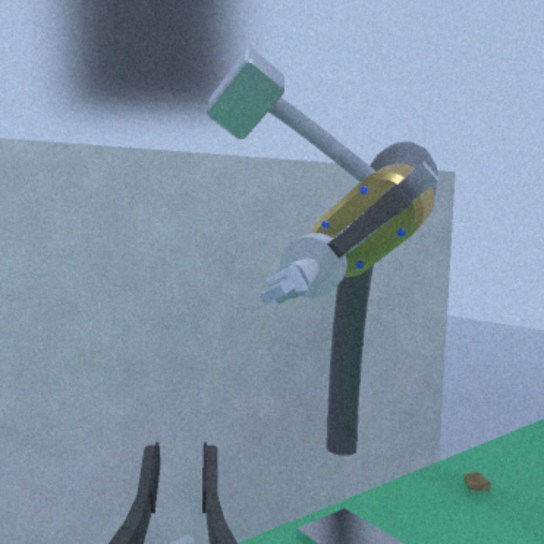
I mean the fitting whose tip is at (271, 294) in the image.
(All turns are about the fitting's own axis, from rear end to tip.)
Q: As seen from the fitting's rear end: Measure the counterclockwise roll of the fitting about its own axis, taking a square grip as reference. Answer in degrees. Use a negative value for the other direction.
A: +11

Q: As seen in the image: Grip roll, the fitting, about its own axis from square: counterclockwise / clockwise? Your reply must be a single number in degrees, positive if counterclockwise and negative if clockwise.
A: -11

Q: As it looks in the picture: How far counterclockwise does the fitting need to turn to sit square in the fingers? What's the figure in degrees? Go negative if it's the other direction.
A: +11
